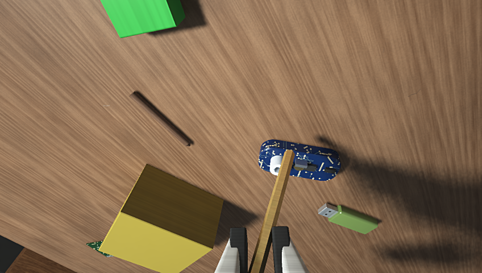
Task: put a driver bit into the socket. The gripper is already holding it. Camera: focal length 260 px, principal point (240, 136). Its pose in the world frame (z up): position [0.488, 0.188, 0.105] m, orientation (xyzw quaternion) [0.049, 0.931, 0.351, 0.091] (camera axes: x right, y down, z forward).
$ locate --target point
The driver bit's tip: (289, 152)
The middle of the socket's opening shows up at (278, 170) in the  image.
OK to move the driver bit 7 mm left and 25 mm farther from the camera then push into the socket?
Not yet. Tilt the driver bit's tail end 11 degrees right, pivoting on its tip. Twist it 10 degrees clockwise, as seen from its tail end. Then make that move, and slide it straight in.

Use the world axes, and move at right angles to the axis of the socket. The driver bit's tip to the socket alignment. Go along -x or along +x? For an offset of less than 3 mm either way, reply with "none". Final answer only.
+x

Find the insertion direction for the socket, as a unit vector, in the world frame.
[0.00, 0.00, -1.00]

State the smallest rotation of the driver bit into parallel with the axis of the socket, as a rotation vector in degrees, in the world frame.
[-1, -11, 0]

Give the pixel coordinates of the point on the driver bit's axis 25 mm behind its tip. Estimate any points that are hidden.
(280, 186)

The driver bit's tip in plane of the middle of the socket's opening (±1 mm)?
no

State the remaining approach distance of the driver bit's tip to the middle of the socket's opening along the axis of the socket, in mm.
8 mm

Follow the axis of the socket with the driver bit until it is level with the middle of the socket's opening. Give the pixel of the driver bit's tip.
(289, 143)

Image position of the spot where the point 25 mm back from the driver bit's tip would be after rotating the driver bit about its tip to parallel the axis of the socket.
(290, 187)
